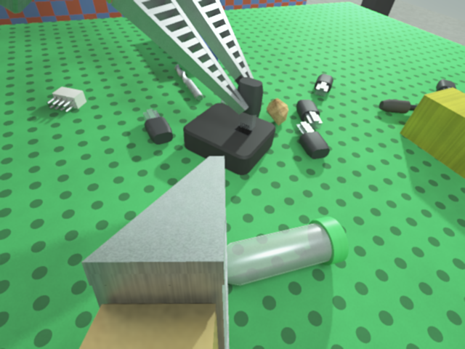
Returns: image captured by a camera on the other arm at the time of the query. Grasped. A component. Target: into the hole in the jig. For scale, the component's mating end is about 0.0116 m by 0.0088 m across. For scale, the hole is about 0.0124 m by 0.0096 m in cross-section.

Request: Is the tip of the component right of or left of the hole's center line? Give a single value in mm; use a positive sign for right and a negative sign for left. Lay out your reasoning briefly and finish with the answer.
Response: Bottom at (246, 126), hole at (243, 130)
Gap along the axis ≈ 2.3 mm
Pushed straight in, it lands at (246, 128)
Its miss has a component of 2.6 px right
Scale that way ≈ 1.27 px/mm
Offset = 2.6 / 1.27 = 2.0 mm
So: +2.0
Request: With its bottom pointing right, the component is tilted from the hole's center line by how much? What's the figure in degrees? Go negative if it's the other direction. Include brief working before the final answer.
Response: Bottom at (246, 126)
30 mm back along its center line: (250, 90)
If it were straight, that would be at (251, 91)
The difference has a component of 1.4 px left
At about 1.41 px/mm, that's 1.4 / 1.41 = 1.0 mm
Its back end leans asin(1.0 / 30) = 2° that way, so its bottom points right
So: +2
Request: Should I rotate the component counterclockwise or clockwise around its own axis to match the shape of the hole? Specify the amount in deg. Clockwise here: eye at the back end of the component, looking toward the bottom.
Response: 1 deg clockwise
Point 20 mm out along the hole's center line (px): (246, 108)
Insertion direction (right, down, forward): [-0.08, 0.70, 0.71]
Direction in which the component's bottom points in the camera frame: [-0.04, 0.71, 0.70]
